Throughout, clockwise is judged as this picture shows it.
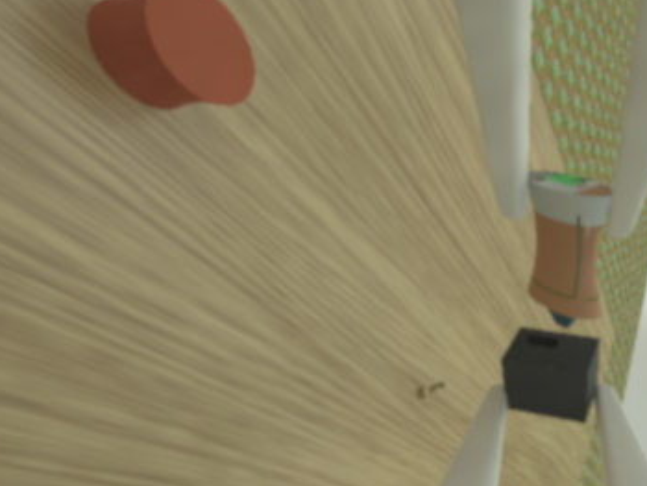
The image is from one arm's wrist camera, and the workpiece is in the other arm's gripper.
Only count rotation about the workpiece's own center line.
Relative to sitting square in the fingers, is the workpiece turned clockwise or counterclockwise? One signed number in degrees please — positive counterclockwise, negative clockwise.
-27
